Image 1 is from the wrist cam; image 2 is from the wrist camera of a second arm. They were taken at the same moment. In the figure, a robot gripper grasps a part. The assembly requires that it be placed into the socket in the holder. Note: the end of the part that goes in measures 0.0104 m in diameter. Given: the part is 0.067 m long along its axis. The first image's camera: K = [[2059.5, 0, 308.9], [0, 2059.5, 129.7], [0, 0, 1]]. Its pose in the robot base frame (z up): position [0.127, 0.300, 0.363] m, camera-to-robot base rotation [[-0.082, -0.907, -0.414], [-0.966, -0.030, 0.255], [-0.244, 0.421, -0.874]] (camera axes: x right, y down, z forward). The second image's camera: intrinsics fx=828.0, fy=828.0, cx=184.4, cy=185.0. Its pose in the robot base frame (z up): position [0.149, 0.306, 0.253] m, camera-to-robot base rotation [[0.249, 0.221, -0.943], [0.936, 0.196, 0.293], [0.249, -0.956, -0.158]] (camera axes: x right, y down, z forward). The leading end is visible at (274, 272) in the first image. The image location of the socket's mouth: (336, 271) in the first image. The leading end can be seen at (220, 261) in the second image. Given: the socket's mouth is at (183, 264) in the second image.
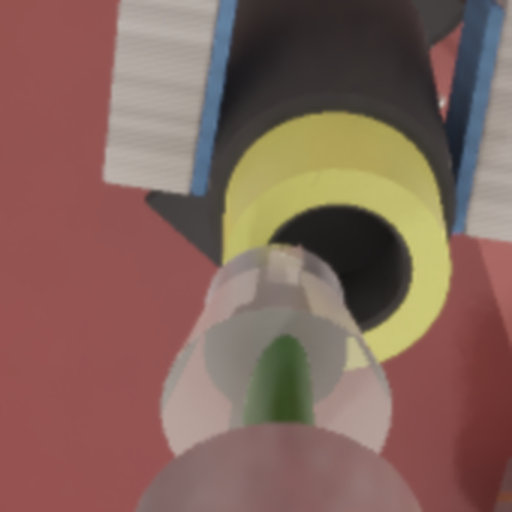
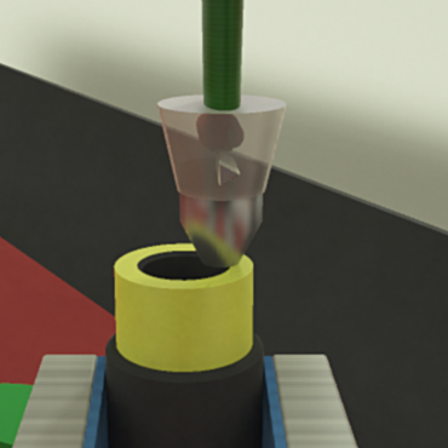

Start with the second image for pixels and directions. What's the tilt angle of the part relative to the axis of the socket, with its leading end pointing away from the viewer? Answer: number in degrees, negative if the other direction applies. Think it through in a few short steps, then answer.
If it were straight, the part would be seen about 72° from end-on
It's seen about 71° from end-on
Its tail end leans 72 - 71 = 1° toward the viewer, so its leading end points away from the viewer
Answer: 1
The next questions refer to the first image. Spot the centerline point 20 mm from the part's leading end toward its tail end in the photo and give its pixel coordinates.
(276, 406)
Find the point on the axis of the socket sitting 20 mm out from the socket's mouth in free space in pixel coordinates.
(345, 409)
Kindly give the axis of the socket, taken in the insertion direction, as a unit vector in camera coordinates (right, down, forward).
[-0.02, -0.41, 0.91]
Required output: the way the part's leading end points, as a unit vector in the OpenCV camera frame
[-0.02, -0.40, 0.92]
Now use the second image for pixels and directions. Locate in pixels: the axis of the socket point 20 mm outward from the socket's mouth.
(182, 109)
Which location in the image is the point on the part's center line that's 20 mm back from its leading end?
(221, 107)
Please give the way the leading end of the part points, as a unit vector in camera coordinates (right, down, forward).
[0.00, 0.97, 0.25]
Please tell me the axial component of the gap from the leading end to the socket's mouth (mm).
0.2
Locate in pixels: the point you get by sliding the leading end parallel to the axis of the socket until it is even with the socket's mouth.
(220, 262)
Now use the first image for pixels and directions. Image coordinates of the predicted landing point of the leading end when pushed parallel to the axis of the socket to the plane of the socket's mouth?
(274, 271)
